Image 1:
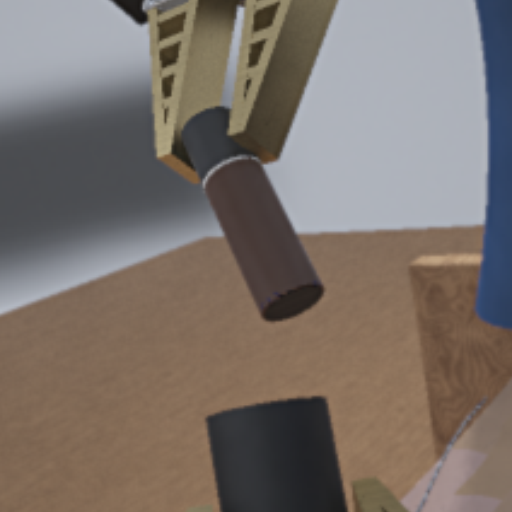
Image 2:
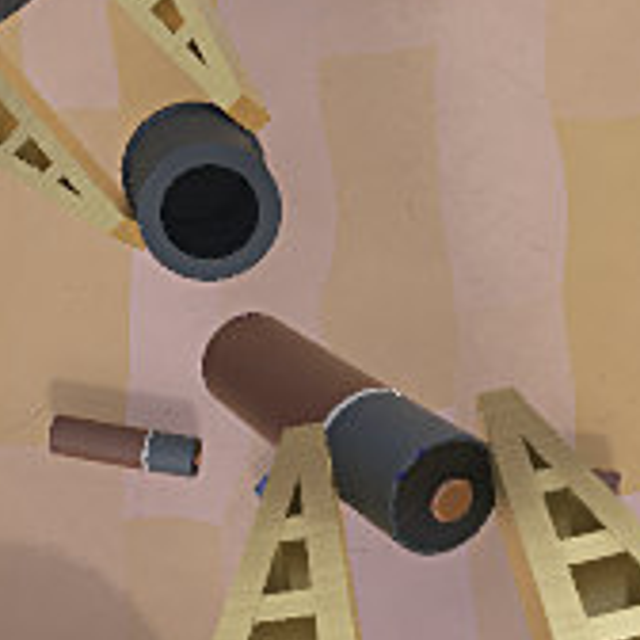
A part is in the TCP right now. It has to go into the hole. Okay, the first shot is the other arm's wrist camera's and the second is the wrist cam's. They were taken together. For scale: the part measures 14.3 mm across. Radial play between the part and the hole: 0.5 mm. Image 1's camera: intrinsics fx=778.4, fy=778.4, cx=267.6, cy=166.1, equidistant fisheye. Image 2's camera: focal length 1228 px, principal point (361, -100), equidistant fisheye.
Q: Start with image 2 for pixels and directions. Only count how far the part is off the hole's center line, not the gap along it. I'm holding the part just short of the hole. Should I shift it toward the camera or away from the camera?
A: I should shift it toward the camera.
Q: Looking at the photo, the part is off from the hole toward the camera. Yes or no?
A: No
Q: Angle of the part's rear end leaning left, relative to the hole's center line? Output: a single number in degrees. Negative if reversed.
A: -16
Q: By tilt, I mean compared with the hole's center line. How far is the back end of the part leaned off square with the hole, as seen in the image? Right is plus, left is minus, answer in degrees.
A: 16°
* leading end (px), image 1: (293, 304)
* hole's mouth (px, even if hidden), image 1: (266, 409)
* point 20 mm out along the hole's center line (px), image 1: (248, 304)
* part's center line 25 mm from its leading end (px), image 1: (248, 209)
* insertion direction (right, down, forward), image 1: [0.17, 0.90, -0.40]
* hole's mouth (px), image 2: (209, 212)
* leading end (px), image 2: (248, 360)
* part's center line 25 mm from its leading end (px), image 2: (333, 421)
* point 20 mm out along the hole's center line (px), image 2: (225, 250)
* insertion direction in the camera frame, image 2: [-0.23, -0.02, 0.97]
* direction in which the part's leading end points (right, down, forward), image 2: [-0.49, 0.02, 0.87]
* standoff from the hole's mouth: 21.7 mm
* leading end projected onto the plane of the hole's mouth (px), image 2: (228, 308)
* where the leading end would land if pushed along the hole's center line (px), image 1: (313, 408)
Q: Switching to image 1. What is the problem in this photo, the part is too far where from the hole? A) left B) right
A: B
